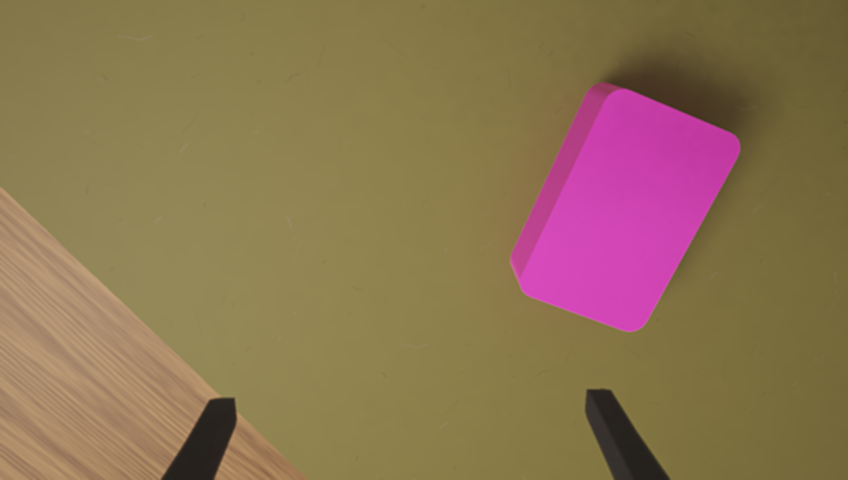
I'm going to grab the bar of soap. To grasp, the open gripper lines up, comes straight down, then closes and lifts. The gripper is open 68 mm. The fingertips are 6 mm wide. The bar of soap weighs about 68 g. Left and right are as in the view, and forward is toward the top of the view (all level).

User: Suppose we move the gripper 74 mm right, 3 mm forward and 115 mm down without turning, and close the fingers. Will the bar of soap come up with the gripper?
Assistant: Yes

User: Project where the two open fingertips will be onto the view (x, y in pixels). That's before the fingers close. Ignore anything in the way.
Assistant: (519, 217) and (706, 214)

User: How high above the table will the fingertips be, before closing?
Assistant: 9 mm
